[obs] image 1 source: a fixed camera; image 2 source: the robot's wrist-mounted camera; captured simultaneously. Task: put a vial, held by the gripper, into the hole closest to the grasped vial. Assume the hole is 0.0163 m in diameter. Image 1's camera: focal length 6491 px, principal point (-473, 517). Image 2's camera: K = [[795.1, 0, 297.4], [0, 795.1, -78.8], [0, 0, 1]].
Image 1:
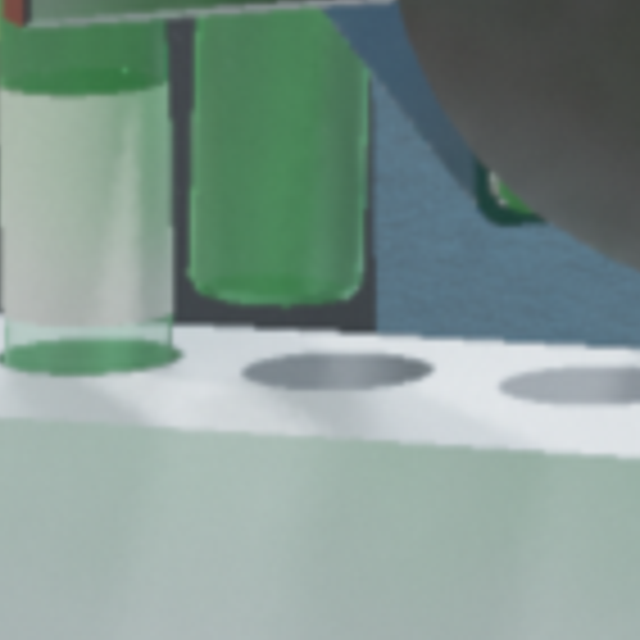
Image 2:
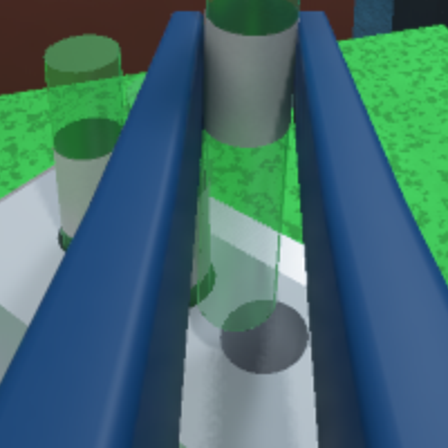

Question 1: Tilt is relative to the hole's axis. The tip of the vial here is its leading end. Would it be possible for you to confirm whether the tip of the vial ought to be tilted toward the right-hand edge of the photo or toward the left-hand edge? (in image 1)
It ought to be tilted toward the right-hand edge.
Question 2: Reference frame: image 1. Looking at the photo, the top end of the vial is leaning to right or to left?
right
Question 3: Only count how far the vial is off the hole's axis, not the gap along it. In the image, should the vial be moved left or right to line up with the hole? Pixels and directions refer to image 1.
Right
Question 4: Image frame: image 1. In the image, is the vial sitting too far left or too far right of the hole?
Left
